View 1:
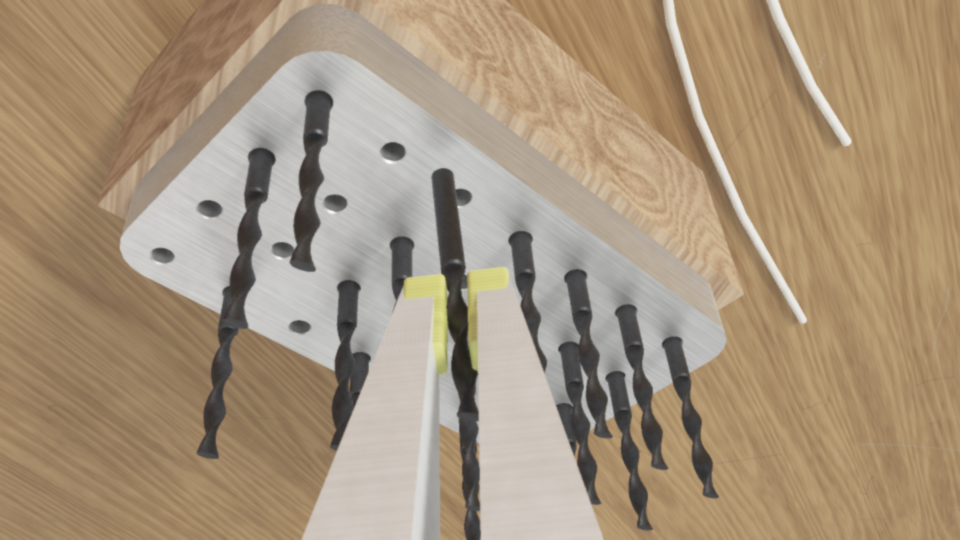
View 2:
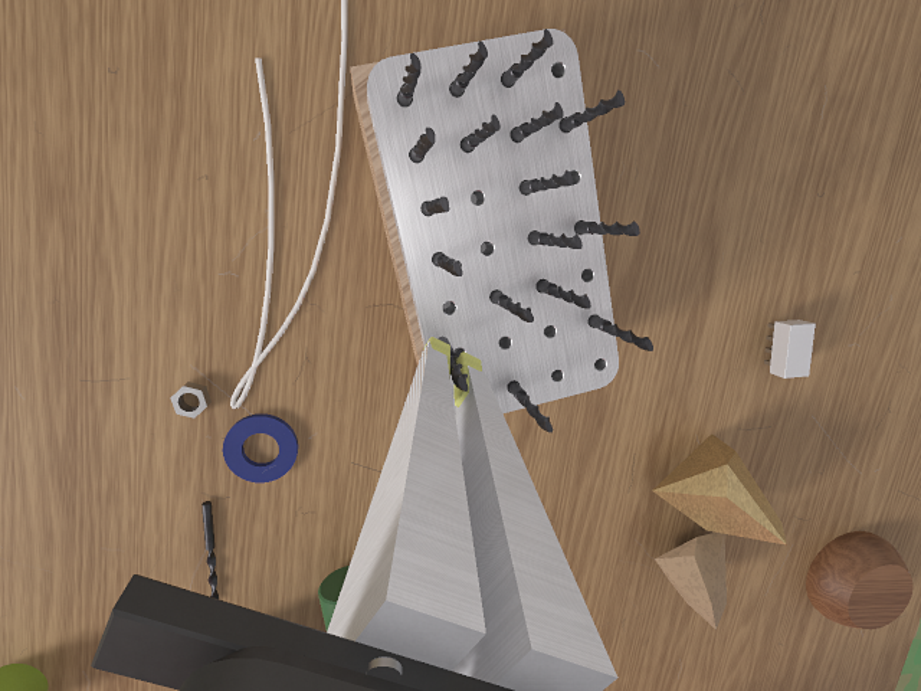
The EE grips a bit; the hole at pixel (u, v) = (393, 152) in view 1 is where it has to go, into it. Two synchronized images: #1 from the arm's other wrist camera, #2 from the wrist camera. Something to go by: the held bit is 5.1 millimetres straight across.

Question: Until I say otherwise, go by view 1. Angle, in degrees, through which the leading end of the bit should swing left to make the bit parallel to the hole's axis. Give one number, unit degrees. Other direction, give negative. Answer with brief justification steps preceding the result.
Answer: Leading end at [442, 175]
50 mm back along its center line: [462, 351]
If it were straight, that would be at [450, 351]
The difference has a component of 12.2 px right
At about 5.39 px/mm, that's 12.2 / 5.39 = 2.3 mm
Its tail end leans asin(2.3 / 50) = 3° that way, so its leading end points left
Answer: -3

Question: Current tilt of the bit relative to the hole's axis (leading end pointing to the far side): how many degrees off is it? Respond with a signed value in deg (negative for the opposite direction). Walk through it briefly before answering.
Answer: If it were straight, the bit would be seen about 41° from end-on
It's seen about 41° from end-on
Its tail end leans 41 - 41 = 0°
Answer: 0

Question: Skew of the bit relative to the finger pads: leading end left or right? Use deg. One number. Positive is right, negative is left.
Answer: -3
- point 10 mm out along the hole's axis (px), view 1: [392, 182]
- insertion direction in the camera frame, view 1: [-0.05, -0.72, 0.69]
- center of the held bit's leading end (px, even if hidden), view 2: [442, 342]
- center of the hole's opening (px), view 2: [459, 354]
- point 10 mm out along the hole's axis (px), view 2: [463, 359]
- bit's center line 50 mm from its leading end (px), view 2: [457, 371]
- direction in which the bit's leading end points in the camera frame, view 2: [-0.13, -0.20, 0.97]
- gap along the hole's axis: 6.8 mm
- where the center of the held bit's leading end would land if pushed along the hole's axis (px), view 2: [440, 338]
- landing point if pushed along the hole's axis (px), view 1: [441, 155]
